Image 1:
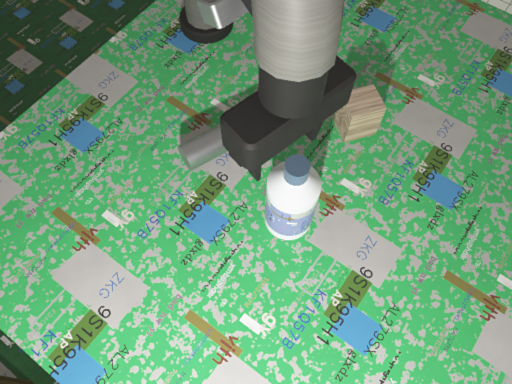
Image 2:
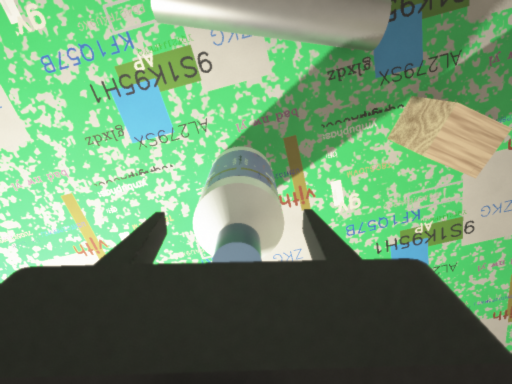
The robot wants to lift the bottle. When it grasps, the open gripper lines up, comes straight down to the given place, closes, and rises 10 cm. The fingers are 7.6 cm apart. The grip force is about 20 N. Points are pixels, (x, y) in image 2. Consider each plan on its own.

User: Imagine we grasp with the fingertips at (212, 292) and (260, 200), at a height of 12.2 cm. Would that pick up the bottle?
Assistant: Yes.

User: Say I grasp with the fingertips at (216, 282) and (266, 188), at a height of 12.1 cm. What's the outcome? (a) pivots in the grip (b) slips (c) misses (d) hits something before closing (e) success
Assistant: e

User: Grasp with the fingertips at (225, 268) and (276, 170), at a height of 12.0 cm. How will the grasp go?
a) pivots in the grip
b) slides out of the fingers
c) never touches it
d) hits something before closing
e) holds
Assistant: e

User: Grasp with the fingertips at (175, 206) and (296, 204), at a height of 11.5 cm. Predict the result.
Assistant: It slips out as the fingers close.

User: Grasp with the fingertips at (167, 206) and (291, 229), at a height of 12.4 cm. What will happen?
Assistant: A finger catches its edge, and pushes it aside.

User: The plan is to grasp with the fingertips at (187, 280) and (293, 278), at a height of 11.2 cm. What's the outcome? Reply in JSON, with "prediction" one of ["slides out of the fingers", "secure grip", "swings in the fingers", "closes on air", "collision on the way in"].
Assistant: {"prediction": "closes on air"}
